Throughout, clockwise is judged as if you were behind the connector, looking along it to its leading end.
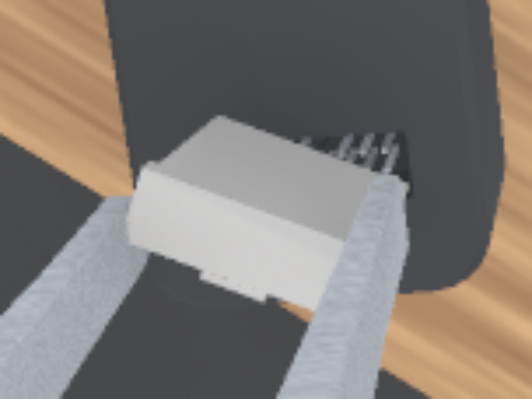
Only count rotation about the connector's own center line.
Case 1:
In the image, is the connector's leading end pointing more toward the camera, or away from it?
away
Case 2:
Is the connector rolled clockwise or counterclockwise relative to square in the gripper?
clockwise
